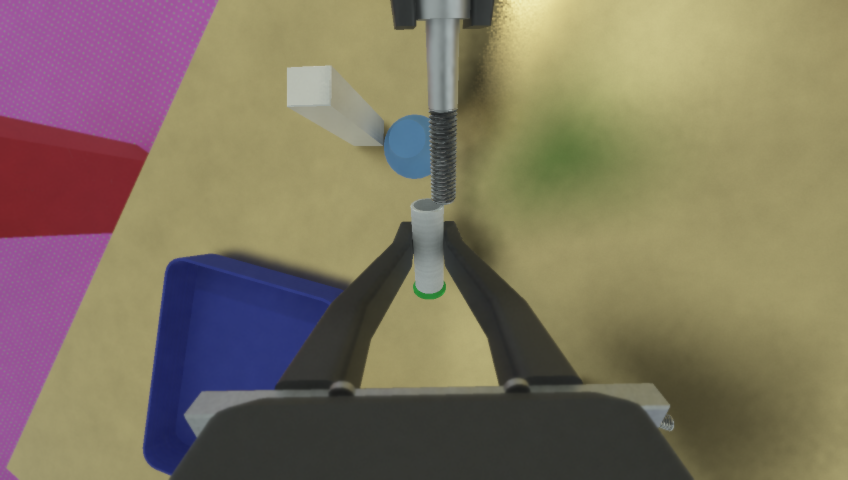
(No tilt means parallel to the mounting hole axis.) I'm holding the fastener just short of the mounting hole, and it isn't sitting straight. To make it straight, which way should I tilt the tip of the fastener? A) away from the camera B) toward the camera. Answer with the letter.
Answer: B
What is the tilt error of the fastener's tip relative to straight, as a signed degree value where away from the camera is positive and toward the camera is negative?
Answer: +3°
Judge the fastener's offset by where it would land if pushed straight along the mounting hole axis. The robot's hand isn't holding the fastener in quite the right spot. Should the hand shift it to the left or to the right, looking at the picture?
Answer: It should shift it to the left.
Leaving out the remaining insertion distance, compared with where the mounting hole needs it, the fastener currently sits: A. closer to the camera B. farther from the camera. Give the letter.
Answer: B
